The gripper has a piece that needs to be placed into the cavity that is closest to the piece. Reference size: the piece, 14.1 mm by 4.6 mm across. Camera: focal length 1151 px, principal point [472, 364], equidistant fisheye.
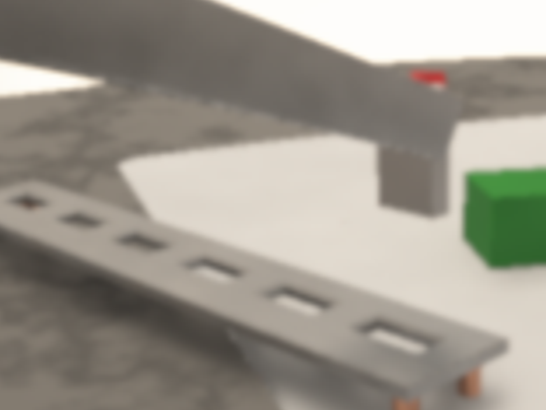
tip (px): [414, 210]
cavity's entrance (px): [396, 332]
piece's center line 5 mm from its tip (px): [413, 184]
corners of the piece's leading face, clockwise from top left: [378, 206], [395, 200], [450, 214], [433, 220]
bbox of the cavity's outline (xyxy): [352, 316, 442, 350]
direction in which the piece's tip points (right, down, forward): [0.02, 0.91, 0.42]
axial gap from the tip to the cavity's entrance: 25 mm
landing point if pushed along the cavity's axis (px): [414, 331]
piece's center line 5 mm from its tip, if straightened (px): [414, 184]
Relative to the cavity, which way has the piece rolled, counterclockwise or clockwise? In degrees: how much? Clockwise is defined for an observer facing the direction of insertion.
clockwise, 1°
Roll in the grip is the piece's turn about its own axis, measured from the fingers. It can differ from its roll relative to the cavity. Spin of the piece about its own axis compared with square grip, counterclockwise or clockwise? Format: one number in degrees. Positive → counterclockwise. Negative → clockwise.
10
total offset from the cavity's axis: 3 mm
